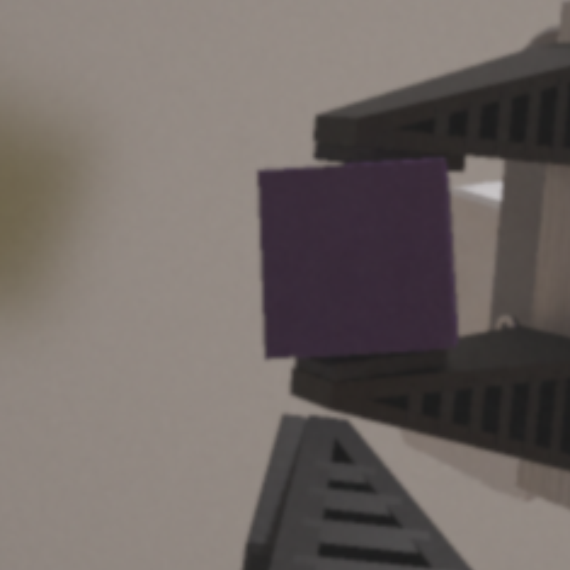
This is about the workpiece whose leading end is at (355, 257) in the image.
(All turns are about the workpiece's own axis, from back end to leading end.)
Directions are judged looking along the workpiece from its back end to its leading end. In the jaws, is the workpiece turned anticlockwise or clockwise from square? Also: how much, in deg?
clockwise, 9.0 deg
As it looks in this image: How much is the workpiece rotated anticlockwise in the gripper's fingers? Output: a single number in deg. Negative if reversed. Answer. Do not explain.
9.0
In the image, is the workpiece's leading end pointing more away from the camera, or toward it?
toward
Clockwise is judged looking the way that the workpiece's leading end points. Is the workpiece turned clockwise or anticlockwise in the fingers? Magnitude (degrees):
clockwise, 9.0 deg
